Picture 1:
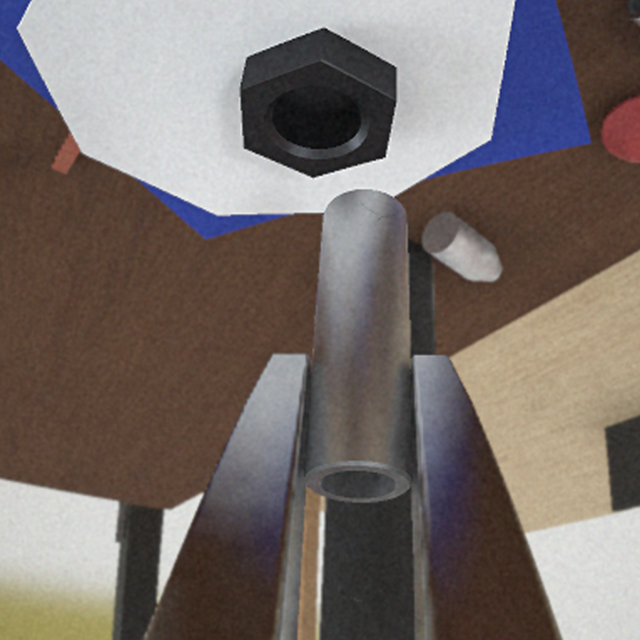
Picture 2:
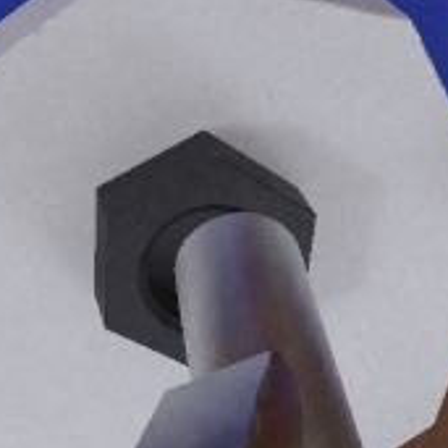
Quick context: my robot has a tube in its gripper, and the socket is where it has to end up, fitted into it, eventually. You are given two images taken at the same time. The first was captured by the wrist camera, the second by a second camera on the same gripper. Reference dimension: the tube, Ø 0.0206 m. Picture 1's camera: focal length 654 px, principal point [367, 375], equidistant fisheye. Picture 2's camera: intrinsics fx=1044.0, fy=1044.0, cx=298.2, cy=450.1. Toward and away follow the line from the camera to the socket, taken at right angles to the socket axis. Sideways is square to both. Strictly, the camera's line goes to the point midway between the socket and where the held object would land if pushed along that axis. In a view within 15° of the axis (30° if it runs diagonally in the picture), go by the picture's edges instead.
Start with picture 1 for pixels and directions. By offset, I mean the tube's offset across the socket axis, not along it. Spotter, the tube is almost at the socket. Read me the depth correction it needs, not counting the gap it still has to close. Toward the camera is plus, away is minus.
+5.5 mm

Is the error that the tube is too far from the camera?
Yes

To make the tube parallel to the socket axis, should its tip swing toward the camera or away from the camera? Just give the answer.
Toward

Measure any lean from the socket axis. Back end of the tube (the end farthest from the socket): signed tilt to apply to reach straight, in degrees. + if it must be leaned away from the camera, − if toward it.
8.0°

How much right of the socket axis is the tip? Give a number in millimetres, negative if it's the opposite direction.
13.7
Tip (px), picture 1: [365, 219]
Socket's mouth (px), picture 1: [316, 124]
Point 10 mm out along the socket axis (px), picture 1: [313, 152]
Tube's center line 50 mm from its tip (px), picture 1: [360, 399]
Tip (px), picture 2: [238, 269]
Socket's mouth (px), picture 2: [210, 272]
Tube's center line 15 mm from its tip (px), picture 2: [251, 323]
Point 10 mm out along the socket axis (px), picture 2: [223, 299]
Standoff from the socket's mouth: 26.2 mm
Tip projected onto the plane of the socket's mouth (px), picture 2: [202, 200]
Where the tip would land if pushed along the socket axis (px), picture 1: [367, 141]
